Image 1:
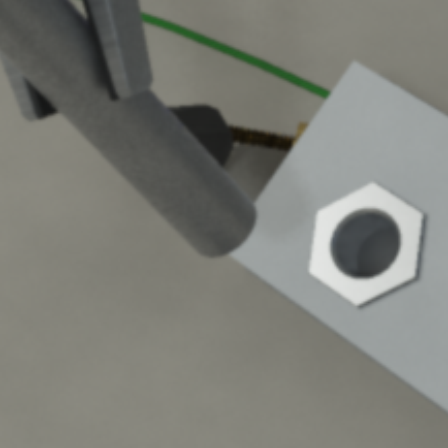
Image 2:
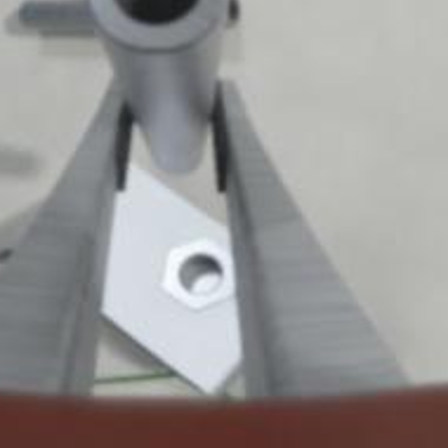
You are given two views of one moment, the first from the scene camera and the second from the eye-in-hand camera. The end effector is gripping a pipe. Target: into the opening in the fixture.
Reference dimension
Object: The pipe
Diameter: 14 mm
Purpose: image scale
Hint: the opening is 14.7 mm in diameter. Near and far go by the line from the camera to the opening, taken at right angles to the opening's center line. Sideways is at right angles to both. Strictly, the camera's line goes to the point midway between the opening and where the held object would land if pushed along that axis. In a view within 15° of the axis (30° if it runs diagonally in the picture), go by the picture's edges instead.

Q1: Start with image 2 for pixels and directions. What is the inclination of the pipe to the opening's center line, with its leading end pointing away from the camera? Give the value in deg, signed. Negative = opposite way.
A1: 19

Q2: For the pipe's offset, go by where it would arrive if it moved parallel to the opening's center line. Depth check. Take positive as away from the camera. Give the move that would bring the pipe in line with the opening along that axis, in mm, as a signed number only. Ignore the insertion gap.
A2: -14.1

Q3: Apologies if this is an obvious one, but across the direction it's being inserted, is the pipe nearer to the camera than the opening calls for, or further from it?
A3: further
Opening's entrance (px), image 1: [365, 243]
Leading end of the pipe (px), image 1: [223, 225]
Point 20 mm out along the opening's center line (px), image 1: [330, 221]
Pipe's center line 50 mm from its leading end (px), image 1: [78, 71]
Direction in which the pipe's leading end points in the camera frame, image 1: [0.60, 0.49, 0.63]
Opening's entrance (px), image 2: [200, 273]
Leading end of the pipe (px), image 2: [177, 149]
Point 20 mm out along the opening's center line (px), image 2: [195, 258]
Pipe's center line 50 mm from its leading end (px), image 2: [172, 108]
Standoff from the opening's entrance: 72.8 mm
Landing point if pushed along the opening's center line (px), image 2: [200, 236]
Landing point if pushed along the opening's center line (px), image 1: [366, 307]
